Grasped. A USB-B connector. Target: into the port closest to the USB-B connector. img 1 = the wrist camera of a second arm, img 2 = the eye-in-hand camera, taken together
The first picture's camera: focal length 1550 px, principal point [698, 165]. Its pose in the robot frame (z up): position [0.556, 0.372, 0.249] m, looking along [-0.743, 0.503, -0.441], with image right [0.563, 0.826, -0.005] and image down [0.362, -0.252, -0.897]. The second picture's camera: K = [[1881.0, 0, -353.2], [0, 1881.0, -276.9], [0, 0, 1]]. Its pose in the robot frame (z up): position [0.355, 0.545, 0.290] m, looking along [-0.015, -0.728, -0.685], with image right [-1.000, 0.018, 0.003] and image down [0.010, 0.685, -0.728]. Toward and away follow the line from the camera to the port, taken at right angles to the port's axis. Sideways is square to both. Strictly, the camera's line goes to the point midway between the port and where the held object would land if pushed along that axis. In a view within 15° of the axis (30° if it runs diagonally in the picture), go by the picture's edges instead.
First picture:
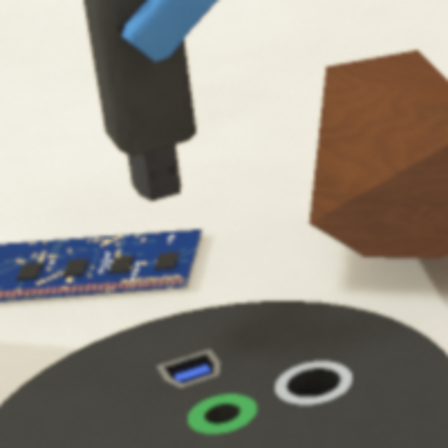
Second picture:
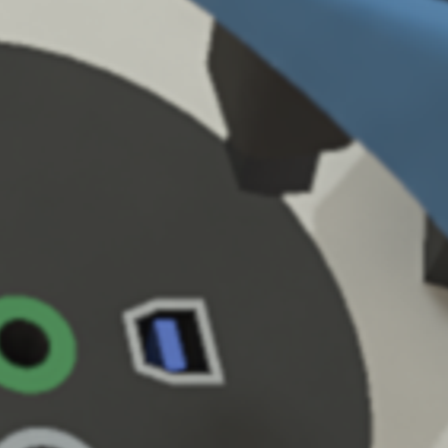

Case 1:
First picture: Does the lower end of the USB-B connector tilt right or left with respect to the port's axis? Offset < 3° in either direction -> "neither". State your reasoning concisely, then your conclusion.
Lower end at [159, 189]
30 mm back along its center line: [138, 45]
If it were straight, that would be at [132, 39]
The difference has a component of 4.1 px right
At about 5.99 px/mm, that's 4.1 / 5.99 = 0.7 mm
Its tail end leans asin(0.7 / 30) = 1° that way, so its lower end points left
=> neither
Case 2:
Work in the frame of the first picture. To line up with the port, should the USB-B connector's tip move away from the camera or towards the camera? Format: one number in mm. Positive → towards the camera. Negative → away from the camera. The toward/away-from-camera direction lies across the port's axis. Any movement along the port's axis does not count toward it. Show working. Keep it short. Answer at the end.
The first picture: lower end at [159, 189], port at [191, 369]
The second picture: lower end at [265, 165], port at [171, 341]
Let g be the gap along the axis, d the offset away from the first picture's camera, and s the offset to the right in the first picture
s ≈ 0.0 mm
In the first picture it looks 33.8 mm out along the axis: 0.85 g + 0.53 d = 33.8
In the second picture it looks 2.5 mm across the axis (right is positive): 0.95 d + 0.3 s = 2.5
Solving: g = 38.1 mm, d = 2.6 mm
=> 2.6
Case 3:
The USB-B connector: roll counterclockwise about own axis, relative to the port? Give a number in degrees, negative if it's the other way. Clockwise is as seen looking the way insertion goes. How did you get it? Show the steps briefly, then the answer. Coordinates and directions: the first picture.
Across its lower end, its midline runs from [138, 195] to [180, 183]
Matched to the port, that would run from [138, 195] to [181, 184]
So it's rolled about 2° counterclockwise
=> 2
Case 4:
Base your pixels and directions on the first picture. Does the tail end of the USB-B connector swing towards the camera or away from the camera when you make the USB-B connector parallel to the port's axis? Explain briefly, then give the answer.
If it were straight, the USB-B connector would be seen about 65° from end-on
It's seen about 59° from end-on
Its tail end leans 65 - 59 = 6° towards the camera, so its lower end points away from the camera
=> away
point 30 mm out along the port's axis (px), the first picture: [167, 234]
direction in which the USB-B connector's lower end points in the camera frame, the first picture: [-0.05, 0.85, 0.52]
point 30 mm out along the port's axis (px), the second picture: [224, 203]
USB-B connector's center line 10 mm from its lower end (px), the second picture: [277, 110]
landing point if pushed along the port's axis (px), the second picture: [193, 345]
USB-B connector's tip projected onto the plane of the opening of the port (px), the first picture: [190, 362]
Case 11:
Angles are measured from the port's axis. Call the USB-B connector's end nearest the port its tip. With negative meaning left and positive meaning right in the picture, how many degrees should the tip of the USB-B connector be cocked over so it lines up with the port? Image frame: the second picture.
-5°
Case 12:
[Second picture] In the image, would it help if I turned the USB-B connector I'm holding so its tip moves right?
No
